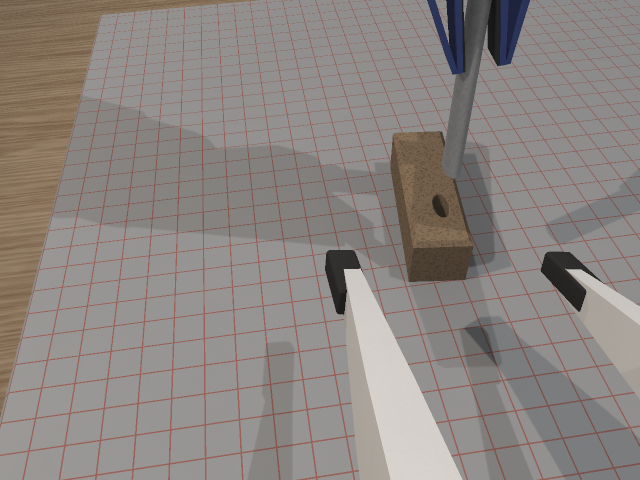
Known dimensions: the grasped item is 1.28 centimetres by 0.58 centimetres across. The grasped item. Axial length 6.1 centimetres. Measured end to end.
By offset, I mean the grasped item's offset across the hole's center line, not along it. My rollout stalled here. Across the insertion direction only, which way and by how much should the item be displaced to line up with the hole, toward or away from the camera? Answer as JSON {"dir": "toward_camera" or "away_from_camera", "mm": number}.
{"dir": "away_from_camera", "mm": 16}

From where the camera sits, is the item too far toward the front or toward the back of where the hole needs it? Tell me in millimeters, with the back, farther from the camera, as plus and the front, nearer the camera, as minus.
-16 mm

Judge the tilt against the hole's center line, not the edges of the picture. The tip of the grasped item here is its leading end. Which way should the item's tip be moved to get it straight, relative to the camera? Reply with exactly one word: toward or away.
away

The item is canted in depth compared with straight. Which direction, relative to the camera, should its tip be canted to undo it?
Away from the camera
